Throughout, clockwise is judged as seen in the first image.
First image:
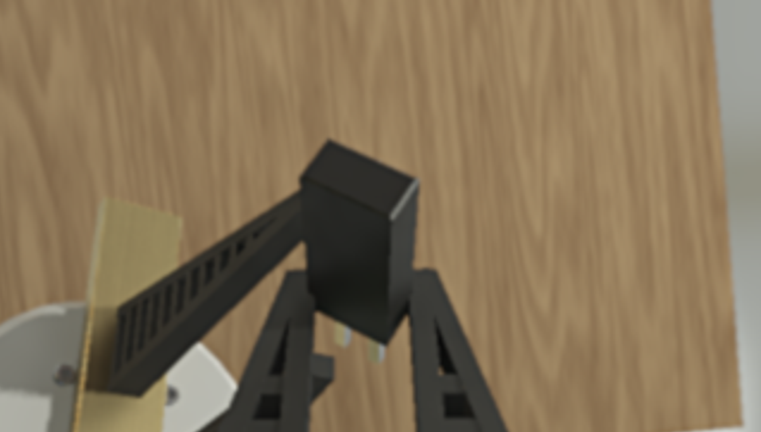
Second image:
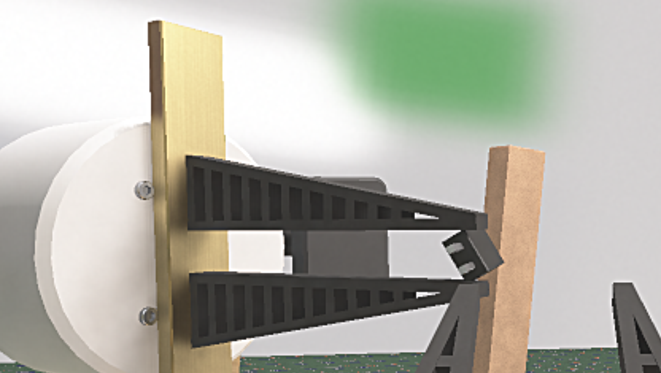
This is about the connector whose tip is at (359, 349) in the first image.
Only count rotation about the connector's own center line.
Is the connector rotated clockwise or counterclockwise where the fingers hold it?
Clockwise
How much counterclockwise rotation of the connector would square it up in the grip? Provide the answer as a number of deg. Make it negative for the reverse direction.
30.3
